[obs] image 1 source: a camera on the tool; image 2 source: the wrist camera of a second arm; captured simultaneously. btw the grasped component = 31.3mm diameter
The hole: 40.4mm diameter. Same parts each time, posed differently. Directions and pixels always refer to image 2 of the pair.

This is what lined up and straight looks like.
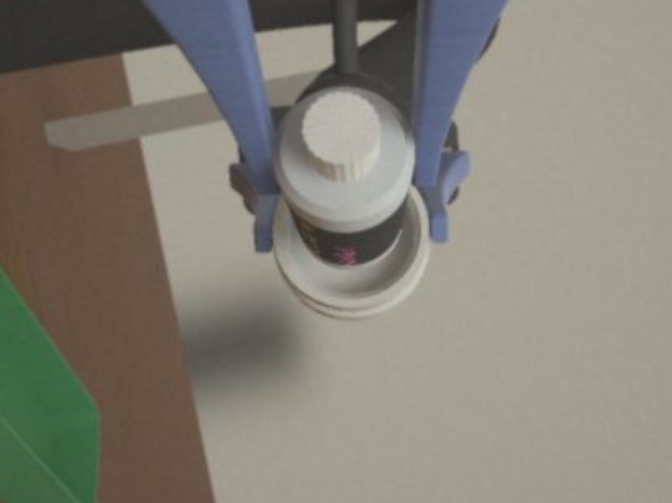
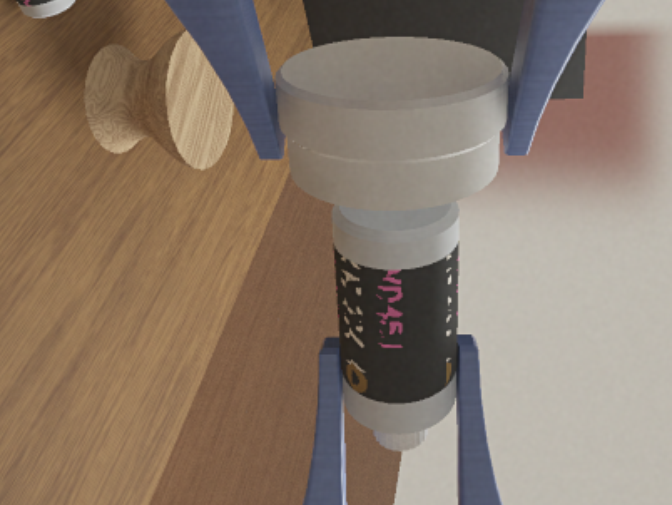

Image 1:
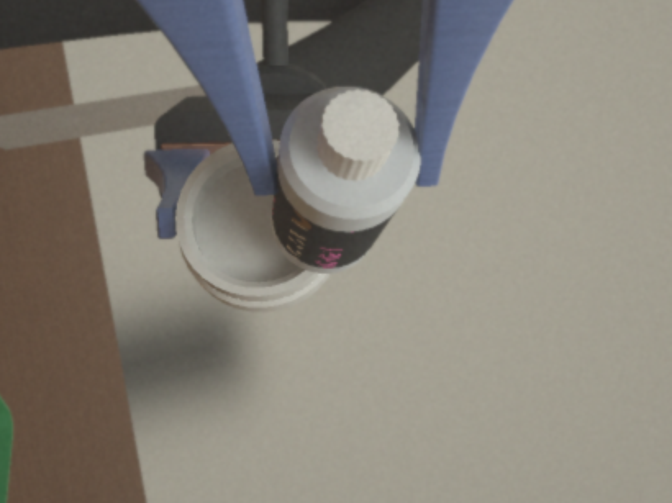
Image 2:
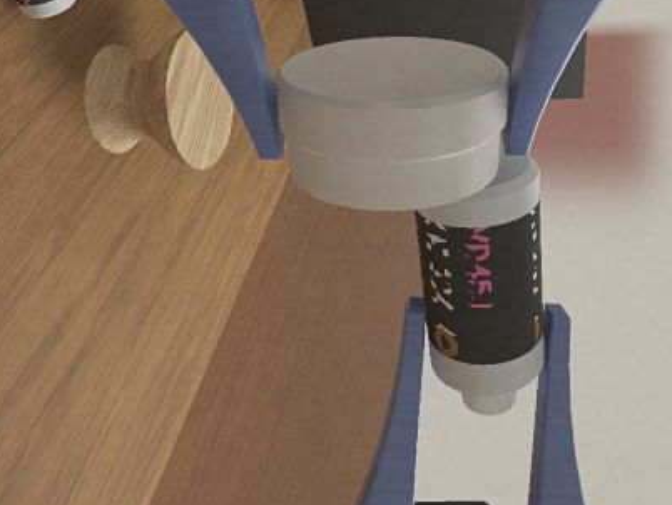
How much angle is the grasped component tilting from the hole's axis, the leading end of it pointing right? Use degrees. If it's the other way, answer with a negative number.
-5

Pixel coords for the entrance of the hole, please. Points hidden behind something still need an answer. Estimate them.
(394, 161)

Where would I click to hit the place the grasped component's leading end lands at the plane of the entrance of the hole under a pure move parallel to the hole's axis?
(473, 153)

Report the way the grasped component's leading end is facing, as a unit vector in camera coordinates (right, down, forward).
[-0.10, -0.92, -0.38]
